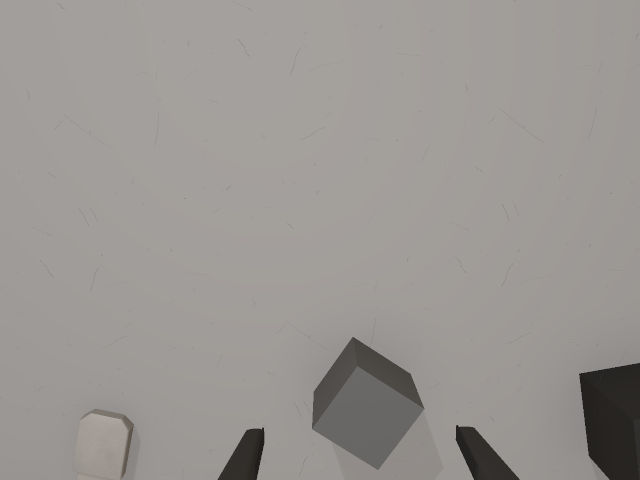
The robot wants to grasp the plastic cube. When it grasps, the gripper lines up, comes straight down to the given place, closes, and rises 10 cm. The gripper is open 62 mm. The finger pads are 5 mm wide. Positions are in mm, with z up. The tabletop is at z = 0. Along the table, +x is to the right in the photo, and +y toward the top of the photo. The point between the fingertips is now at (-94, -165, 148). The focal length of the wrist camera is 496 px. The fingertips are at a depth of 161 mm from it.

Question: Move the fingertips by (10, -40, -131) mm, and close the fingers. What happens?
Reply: It slips out of the fingers as they lift.

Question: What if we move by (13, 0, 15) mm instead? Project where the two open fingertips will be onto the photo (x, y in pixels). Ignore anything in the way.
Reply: (303, 461) and (513, 459)
